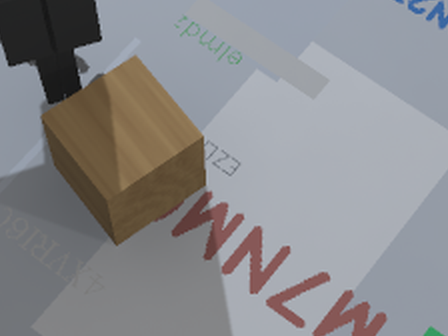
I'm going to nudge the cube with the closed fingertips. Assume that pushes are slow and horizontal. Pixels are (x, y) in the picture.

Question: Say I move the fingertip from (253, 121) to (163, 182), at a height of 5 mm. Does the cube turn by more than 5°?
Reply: Yes
